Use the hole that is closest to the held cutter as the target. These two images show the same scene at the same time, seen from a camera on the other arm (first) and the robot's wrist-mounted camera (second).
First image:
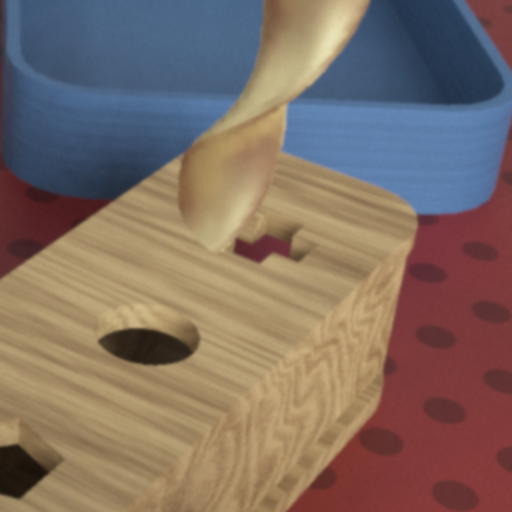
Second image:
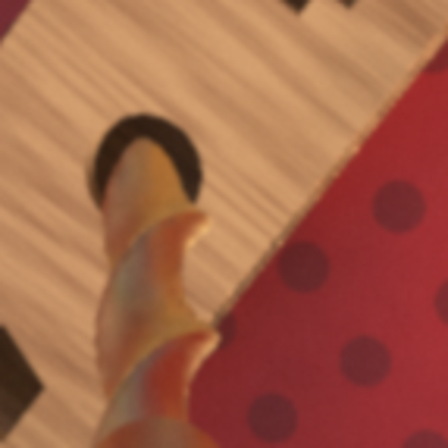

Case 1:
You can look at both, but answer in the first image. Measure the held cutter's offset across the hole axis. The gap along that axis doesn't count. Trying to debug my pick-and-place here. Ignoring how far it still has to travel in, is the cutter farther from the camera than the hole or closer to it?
Farther
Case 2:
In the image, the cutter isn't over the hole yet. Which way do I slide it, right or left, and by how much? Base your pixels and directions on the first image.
Left, 4.9 mm
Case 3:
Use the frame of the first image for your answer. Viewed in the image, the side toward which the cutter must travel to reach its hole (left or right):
Left
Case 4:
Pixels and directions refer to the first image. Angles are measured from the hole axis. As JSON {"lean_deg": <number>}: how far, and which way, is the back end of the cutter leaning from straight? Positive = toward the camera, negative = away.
{"lean_deg": 11}
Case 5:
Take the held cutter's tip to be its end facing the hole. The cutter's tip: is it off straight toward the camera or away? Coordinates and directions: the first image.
Away, by 11°.
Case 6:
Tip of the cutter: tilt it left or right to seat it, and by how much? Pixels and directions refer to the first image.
Right by 15°
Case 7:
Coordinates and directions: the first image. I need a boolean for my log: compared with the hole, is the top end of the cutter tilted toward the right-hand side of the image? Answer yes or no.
yes
